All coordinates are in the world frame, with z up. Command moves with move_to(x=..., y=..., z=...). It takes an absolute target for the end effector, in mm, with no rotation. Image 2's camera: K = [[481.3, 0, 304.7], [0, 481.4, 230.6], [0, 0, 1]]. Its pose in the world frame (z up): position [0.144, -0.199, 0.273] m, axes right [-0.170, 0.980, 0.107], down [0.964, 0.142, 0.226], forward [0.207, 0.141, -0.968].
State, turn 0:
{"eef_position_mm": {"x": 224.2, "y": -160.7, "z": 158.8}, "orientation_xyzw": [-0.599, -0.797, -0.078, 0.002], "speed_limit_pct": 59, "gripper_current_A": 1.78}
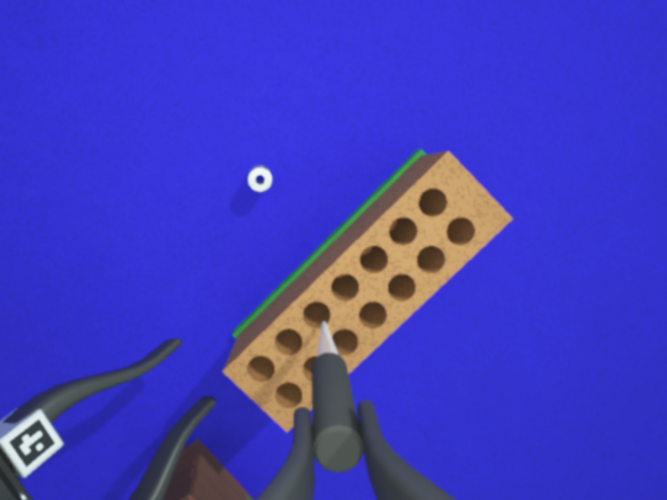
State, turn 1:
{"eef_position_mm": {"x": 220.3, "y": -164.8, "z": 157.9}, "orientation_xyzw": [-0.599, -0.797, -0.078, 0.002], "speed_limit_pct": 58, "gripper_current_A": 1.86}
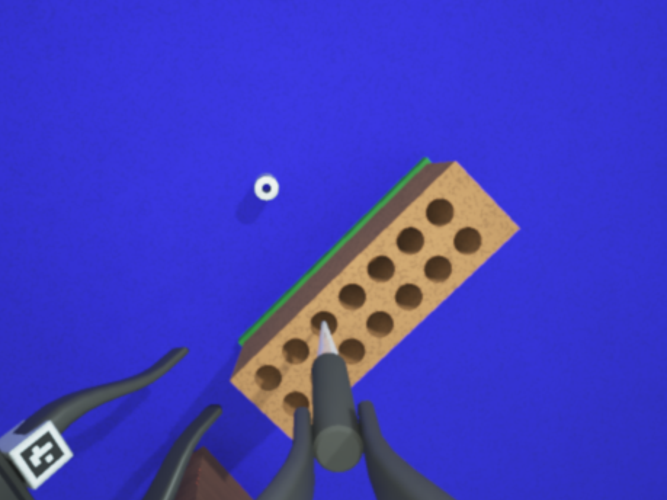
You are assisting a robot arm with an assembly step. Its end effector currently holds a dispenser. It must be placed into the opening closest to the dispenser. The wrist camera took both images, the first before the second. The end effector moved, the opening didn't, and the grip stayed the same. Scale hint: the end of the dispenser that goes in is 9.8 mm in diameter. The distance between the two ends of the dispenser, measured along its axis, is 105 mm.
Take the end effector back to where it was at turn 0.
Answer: move_to(x=224.2, y=-160.7, z=158.8)

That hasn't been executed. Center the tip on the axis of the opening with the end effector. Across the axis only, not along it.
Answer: move_to(x=222.2, y=-164.3, z=158.1)
